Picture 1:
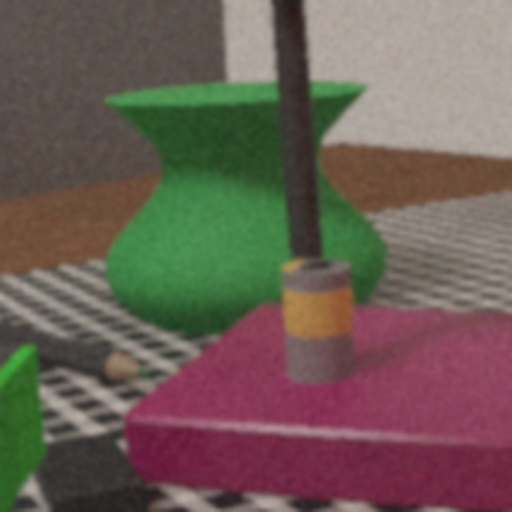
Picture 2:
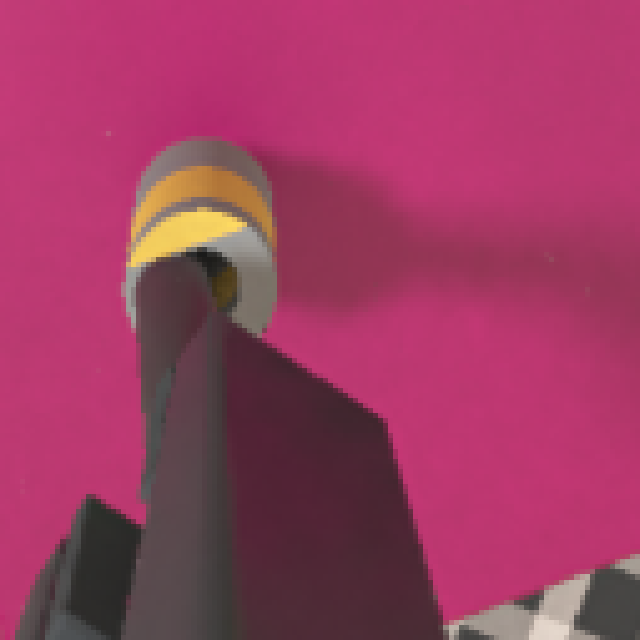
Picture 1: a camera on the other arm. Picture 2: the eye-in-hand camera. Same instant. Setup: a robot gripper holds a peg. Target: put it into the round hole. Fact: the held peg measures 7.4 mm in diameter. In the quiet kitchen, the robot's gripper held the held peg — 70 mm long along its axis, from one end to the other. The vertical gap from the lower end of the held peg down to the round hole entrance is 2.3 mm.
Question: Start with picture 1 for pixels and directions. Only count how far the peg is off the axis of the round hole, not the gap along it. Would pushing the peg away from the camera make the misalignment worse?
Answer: No
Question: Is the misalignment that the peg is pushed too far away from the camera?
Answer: No
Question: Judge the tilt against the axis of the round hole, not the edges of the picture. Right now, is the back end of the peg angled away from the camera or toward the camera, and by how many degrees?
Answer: Away from the camera, 6 degrees
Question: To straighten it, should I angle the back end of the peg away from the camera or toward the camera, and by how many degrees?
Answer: Toward the camera, 6 degrees
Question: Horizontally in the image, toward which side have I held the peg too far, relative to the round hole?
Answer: The left.
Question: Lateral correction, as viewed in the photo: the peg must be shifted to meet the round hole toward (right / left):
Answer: Right
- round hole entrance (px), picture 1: (316, 266)
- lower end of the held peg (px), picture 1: (307, 258)
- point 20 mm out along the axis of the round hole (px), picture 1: (312, 175)
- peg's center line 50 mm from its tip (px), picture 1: (289, 26)
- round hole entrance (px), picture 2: (201, 288)
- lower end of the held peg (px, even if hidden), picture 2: (172, 292)
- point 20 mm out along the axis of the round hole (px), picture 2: (198, 368)
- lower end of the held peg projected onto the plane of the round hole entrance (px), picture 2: (173, 284)
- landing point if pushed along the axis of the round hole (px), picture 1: (307, 268)
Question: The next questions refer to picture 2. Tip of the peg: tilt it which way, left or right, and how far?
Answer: 3° to the right
